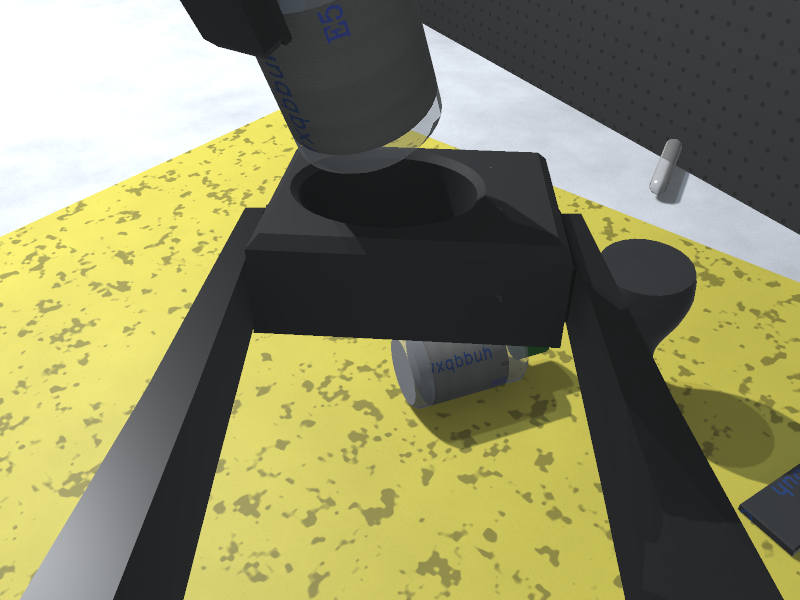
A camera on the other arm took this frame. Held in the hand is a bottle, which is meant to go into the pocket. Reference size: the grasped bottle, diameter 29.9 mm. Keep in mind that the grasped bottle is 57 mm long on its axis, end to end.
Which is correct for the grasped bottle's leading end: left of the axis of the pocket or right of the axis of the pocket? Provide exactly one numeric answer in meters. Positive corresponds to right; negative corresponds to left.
-0.0036
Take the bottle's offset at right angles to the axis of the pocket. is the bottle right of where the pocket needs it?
no
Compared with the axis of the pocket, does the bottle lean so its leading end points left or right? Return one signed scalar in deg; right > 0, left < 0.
15
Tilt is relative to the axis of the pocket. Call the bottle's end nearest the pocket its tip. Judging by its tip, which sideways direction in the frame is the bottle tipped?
Right
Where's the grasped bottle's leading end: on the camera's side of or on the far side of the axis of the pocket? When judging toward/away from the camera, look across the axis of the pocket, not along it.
camera's side
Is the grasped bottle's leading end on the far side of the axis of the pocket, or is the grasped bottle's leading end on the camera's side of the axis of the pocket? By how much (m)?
0.0020 m to the camera's side
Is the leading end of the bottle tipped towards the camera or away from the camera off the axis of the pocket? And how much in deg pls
21° away
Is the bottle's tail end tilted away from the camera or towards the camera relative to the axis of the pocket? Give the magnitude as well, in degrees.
21° towards
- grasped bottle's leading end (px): (370, 127)
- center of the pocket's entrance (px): (388, 184)
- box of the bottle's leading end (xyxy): [309, 85, 433, 173]
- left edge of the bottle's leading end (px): (309, 140)
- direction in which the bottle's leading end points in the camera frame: [0.24, 0.59, 0.77]
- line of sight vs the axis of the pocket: 67°
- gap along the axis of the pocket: 0.0131 m
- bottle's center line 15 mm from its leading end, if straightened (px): (370, 50)
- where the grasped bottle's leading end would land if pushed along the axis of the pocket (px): (371, 187)
